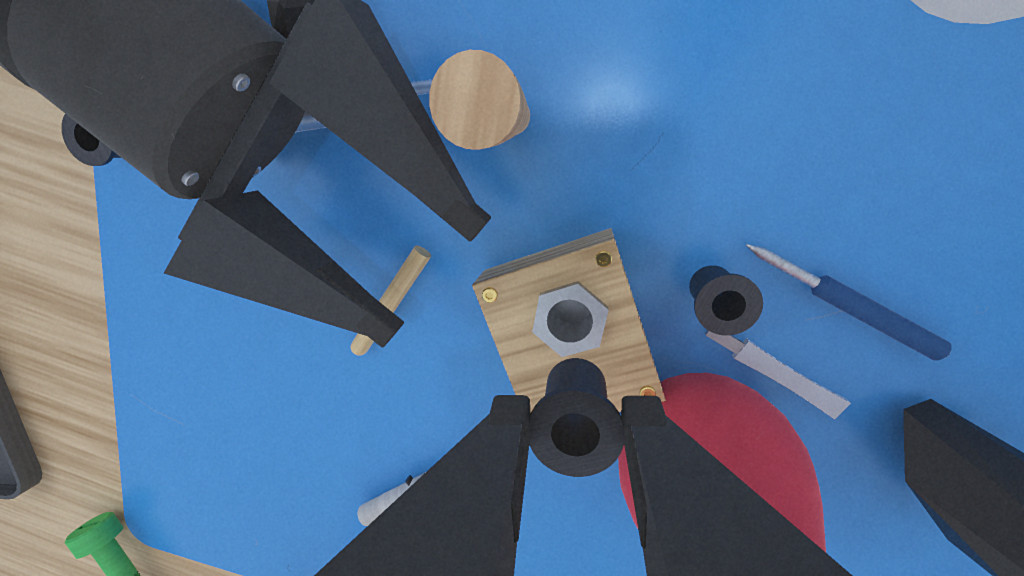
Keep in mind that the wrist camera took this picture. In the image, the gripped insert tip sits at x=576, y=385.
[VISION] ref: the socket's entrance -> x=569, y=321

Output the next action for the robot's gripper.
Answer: Move the gripped insert 4 mm to the left and 3 mm toward the viewer. Then push it straight in.
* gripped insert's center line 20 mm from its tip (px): x=575, y=423
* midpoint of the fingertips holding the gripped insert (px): x=575, y=412
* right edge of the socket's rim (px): x=592, y=323
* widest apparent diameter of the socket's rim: 46 px
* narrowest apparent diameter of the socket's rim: 43 px
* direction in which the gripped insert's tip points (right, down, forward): [0.14, -0.26, 0.96]
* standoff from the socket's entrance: 42 mm
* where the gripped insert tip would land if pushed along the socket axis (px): x=579, y=329
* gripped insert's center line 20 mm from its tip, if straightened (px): x=573, y=425
